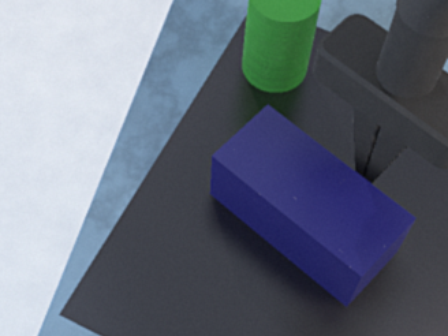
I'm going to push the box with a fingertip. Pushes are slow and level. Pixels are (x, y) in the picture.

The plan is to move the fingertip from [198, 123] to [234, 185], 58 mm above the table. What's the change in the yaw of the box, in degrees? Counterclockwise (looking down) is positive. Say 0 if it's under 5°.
16
